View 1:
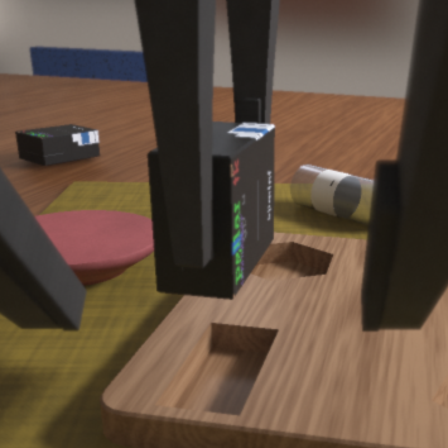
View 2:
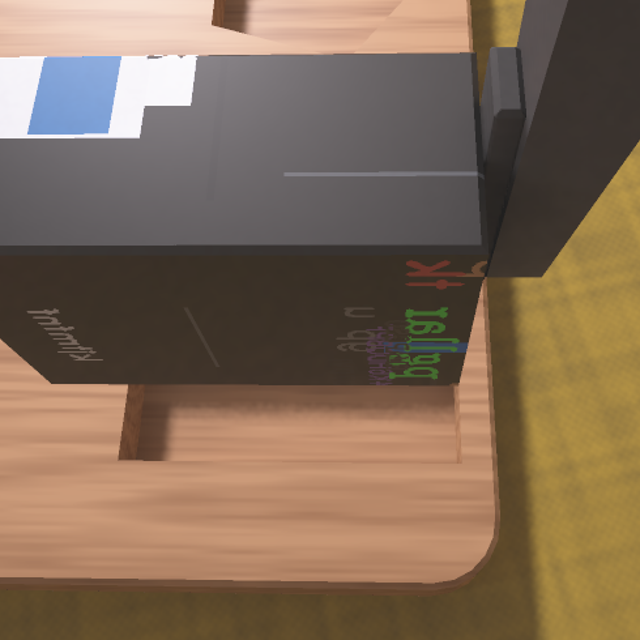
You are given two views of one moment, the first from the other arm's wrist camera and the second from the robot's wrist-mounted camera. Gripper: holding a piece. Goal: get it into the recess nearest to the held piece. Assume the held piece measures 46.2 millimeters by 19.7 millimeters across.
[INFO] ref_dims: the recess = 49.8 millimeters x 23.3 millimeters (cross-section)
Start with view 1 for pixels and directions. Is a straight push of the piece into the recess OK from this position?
Yes. It's lined up and straight, so slide it straight in.
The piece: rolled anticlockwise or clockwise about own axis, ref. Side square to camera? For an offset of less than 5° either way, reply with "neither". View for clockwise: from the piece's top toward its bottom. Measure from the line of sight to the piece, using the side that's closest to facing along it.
Clockwise
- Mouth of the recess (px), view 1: (223, 363)
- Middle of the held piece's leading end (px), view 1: (221, 264)
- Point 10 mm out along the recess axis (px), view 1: (222, 333)
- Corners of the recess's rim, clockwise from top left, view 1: (211, 322), (279, 329), (239, 415), (154, 405)
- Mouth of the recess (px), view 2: (292, 383)
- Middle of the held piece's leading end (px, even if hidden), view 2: (259, 305)
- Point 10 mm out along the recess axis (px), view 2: (286, 362)
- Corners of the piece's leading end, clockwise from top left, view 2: (84, 236), (447, 235), (452, 382), (59, 380)
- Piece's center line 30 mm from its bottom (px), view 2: (214, 176)
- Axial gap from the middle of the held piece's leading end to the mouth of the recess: 31.1 mm
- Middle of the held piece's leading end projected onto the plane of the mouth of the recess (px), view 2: (285, 384)
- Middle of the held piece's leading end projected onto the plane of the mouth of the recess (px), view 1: (224, 361)
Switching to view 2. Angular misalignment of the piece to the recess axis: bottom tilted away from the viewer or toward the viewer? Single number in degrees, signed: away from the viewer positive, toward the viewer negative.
0
